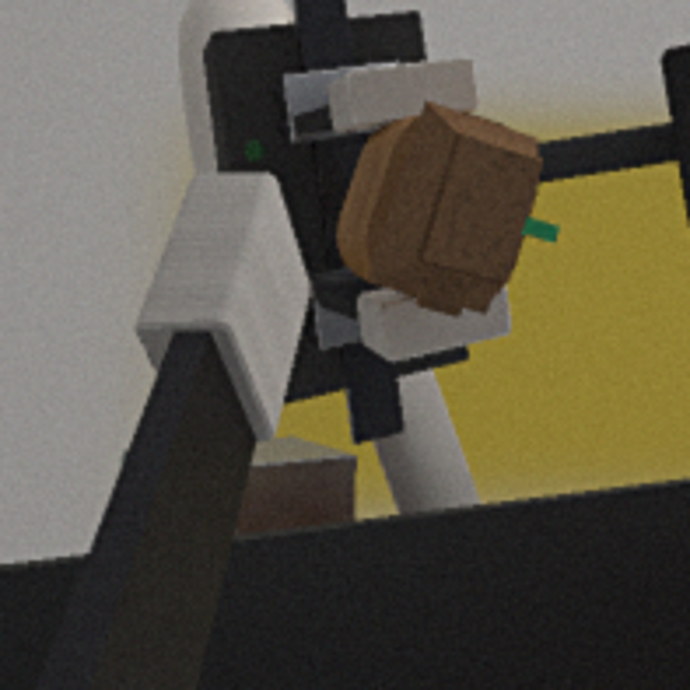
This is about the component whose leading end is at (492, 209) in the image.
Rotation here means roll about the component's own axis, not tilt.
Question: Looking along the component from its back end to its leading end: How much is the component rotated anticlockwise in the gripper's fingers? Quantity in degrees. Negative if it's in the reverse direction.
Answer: 26
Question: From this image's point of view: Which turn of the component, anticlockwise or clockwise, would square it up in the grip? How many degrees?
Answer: anticlockwise, 26°
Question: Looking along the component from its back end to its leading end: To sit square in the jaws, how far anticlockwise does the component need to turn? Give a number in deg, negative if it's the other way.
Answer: -26
